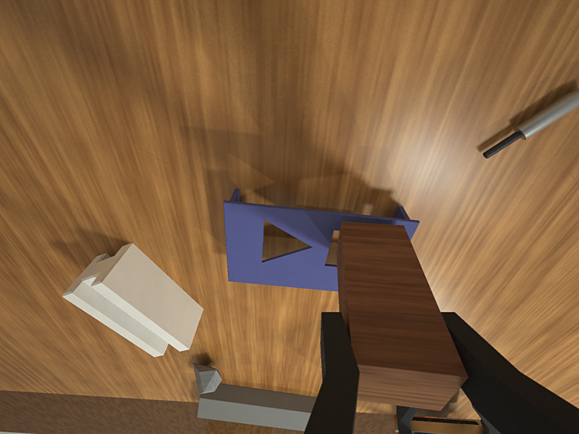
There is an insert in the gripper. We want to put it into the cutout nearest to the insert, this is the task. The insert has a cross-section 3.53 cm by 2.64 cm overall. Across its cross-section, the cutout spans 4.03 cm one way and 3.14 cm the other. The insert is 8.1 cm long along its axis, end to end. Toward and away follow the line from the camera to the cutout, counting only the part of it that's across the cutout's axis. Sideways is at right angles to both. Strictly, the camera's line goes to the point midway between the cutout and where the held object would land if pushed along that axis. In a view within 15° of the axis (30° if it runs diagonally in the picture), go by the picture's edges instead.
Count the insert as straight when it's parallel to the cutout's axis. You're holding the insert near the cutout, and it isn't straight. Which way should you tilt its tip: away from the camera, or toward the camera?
toward
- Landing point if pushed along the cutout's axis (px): (366, 236)
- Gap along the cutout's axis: 3.7 mm
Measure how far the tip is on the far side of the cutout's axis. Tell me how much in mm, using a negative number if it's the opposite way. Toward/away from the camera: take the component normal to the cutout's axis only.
-11.3
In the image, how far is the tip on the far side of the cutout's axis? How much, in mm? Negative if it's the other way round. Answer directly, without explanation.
-11.3
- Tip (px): (368, 241)
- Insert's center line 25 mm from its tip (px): (374, 271)
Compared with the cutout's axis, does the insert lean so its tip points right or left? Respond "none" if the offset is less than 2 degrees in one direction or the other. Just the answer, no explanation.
Right
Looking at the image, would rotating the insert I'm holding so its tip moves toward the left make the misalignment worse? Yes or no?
No
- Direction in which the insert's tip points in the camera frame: [0.12, -0.56, 0.82]
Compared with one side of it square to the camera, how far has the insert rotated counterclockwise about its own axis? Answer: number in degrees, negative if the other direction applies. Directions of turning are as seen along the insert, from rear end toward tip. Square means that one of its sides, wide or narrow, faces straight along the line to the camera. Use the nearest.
-18
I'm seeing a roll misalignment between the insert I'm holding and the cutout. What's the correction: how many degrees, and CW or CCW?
6° CW
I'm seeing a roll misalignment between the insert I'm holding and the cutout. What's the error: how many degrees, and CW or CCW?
6° CCW
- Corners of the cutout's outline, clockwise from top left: (333, 230), (399, 236), (382, 271), (324, 265)
